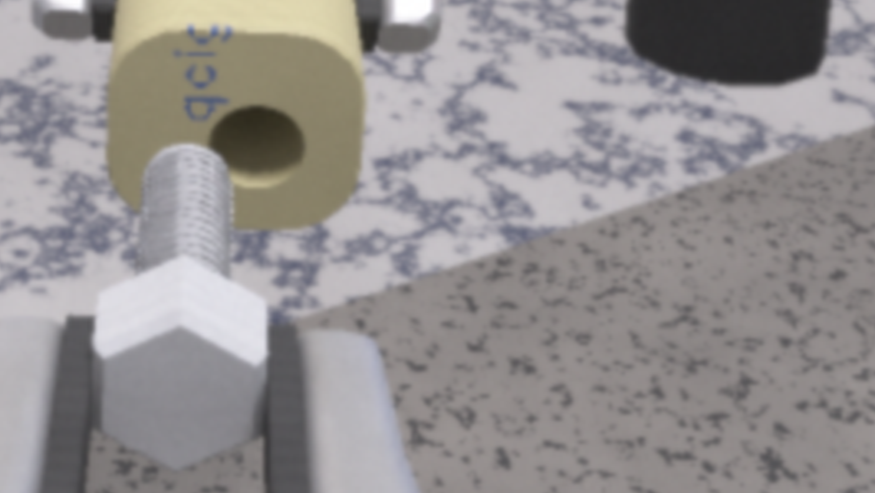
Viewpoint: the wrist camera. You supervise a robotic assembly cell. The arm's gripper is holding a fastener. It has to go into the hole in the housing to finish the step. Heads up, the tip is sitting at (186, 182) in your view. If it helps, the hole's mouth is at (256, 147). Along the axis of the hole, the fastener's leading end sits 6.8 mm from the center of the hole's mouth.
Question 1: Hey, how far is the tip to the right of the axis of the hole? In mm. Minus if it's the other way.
-6

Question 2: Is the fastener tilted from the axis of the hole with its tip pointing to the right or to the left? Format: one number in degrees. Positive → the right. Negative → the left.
0

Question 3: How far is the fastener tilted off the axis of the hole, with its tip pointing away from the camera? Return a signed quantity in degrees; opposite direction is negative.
4

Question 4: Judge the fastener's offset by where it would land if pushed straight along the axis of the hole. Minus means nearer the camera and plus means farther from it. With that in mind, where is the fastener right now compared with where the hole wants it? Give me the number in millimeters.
-1 mm

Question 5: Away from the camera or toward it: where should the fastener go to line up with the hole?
Away from it
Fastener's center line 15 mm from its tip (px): (182, 282)
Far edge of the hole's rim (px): (255, 187)
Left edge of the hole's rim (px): (207, 146)
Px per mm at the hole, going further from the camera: 9.2
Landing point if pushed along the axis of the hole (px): (188, 138)
